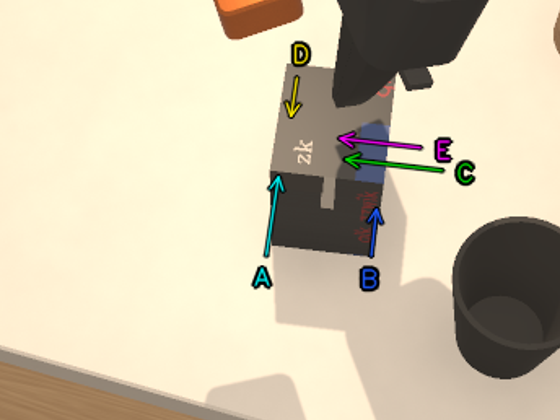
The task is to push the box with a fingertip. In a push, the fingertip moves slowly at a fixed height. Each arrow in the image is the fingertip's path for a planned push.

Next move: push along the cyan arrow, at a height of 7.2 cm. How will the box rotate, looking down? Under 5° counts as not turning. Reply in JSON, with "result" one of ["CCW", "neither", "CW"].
{"result": "CW"}
